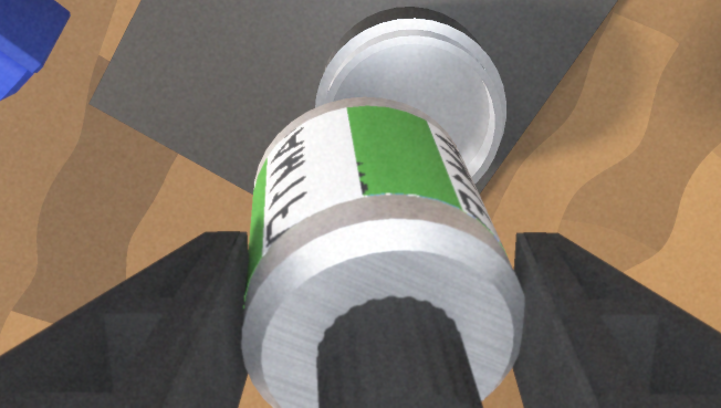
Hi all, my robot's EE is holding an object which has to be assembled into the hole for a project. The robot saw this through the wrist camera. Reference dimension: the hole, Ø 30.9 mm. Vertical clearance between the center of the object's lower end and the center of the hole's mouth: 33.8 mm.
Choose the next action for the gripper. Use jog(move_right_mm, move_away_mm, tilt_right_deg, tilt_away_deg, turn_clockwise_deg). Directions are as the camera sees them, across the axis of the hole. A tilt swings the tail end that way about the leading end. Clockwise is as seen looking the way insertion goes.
jog(8.6, 1.4, -7, -9, 0)
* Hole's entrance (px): (412, 125)
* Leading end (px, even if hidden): (360, 187)
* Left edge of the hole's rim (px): (329, 128)
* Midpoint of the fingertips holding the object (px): (381, 293)
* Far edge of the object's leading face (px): (362, 260)
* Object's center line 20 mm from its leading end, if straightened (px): (354, 252)
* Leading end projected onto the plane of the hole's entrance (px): (365, 120)
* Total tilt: 11°
